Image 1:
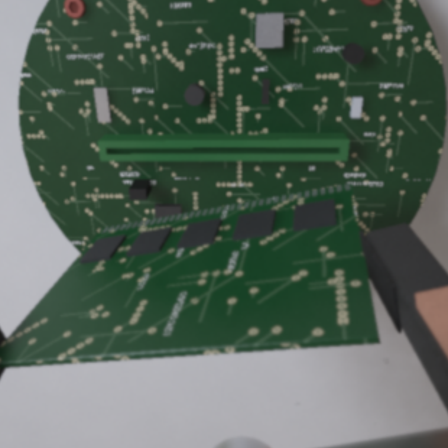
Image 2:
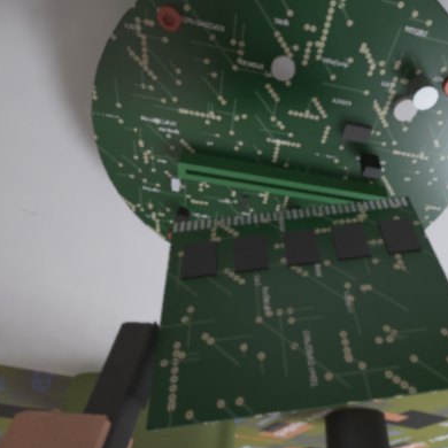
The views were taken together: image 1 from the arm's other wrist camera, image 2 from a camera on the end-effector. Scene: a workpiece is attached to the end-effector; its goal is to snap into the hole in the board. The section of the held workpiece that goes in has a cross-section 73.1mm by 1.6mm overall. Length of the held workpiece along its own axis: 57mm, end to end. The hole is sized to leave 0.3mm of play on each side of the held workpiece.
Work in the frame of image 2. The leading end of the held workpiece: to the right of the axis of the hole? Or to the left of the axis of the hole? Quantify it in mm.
right, 1.8 mm

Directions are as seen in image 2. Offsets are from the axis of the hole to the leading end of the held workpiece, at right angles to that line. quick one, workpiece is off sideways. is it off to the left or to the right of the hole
to the right

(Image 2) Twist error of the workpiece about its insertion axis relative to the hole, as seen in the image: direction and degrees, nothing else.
counterclockwise 15°

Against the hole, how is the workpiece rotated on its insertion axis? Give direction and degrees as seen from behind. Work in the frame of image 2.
Anticlockwise 15°

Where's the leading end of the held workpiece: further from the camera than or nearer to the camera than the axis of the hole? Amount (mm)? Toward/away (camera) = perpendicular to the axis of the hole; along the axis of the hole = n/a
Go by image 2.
nearer, 9.7 mm

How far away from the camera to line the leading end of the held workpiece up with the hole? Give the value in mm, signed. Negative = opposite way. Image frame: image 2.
+9.7

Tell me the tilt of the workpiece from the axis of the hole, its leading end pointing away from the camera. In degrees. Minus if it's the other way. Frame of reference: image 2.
-1

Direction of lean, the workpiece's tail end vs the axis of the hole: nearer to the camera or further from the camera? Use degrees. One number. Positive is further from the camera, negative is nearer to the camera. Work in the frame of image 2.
+1

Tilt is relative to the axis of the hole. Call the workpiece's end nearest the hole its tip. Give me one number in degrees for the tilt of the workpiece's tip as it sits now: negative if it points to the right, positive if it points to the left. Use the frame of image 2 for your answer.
+7°

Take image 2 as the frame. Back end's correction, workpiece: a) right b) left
b
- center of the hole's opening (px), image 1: (219, 150)
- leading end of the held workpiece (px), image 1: (215, 209)
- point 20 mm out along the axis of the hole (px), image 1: (214, 174)
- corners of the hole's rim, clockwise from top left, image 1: (108, 148), (337, 147), (336, 153), (109, 154)
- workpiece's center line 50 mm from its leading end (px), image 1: (164, 328)
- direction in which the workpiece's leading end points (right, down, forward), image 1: [0.23, -0.43, 0.87]
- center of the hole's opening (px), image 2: (286, 188)
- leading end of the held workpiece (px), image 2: (292, 210)
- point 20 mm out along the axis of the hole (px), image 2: (286, 227)
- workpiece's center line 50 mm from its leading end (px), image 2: (319, 372)
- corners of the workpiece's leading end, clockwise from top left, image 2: (177, 221), (403, 196), (402, 200), (179, 225)
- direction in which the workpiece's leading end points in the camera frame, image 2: [-0.12, -0.75, 0.65]
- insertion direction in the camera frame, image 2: [0.00, -0.74, 0.67]
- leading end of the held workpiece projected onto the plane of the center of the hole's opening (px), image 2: (291, 167)
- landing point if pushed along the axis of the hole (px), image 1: (220, 179)

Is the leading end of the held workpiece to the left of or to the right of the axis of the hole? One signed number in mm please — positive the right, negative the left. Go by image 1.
+2.2

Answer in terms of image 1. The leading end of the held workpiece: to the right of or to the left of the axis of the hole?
right

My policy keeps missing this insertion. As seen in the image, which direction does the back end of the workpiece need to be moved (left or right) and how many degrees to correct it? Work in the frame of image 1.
Right, 7 degrees
